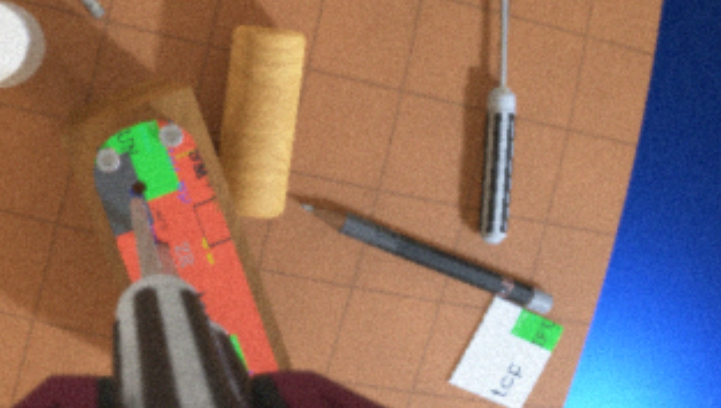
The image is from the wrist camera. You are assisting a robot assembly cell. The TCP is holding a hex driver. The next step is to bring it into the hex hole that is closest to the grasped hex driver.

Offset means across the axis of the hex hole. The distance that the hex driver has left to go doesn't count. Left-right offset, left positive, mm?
1.7 mm

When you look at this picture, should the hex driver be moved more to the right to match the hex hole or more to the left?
right
